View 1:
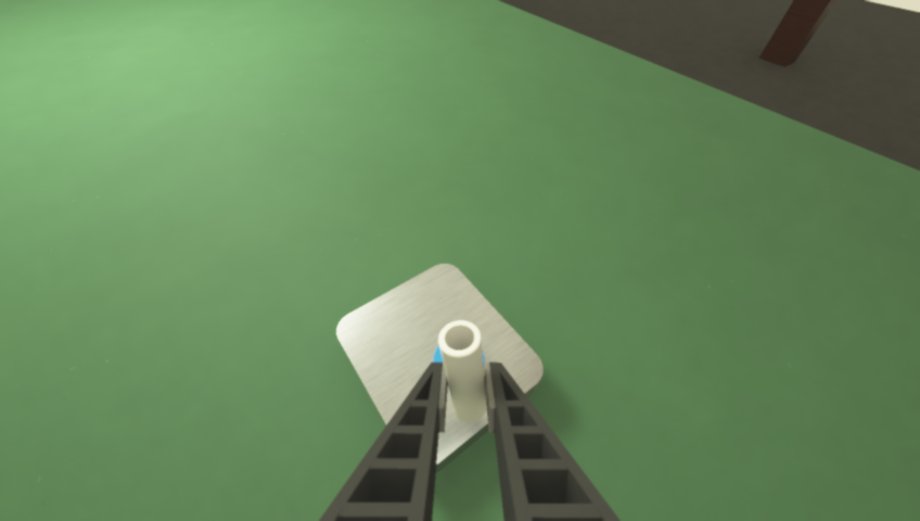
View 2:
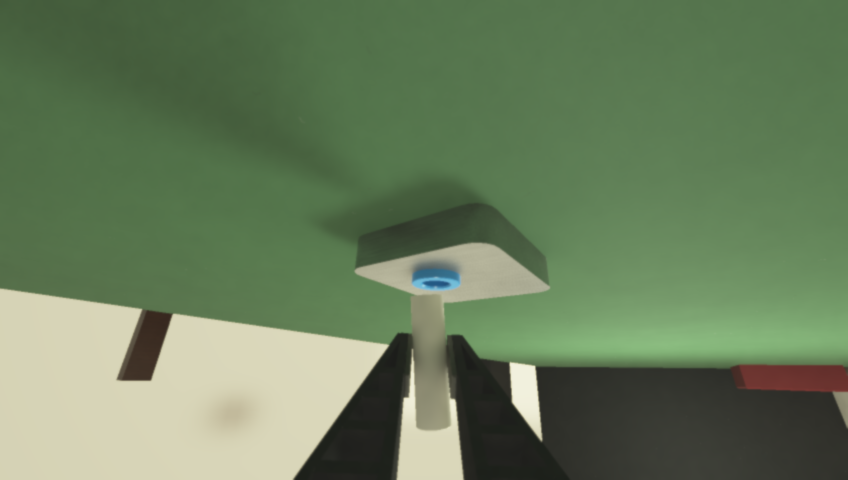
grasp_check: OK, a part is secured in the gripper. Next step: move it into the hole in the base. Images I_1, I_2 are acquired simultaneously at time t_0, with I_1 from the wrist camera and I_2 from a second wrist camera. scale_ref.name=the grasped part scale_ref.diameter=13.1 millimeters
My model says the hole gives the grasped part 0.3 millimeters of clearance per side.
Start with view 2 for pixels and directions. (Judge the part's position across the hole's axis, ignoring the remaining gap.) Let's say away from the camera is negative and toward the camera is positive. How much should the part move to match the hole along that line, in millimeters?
-25.0 mm
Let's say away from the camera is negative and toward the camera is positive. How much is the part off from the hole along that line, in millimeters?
+25.0 mm
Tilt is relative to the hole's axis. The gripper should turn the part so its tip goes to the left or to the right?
So the tip goes to the right.
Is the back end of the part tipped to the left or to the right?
right
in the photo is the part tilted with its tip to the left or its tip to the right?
left
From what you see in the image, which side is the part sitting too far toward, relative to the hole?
The left
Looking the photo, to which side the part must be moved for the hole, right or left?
Right
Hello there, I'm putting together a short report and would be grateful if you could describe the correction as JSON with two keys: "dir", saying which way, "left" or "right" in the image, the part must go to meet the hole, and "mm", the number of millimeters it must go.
{"dir": "right", "mm": 3.9}
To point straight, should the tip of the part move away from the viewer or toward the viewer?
away
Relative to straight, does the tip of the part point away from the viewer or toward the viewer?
toward
